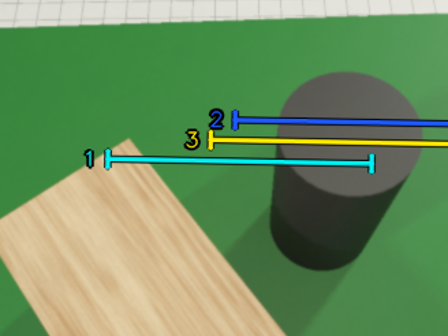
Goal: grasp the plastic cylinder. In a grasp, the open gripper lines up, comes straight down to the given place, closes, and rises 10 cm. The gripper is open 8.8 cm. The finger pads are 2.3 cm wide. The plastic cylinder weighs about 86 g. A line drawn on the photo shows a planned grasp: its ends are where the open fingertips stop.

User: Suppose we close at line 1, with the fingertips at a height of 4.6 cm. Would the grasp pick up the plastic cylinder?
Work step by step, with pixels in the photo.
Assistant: Open fingertips: [107, 158] and [371, 163]
Way in: a finger hits the plastic cylinder at [391, 92].
Answer: No.
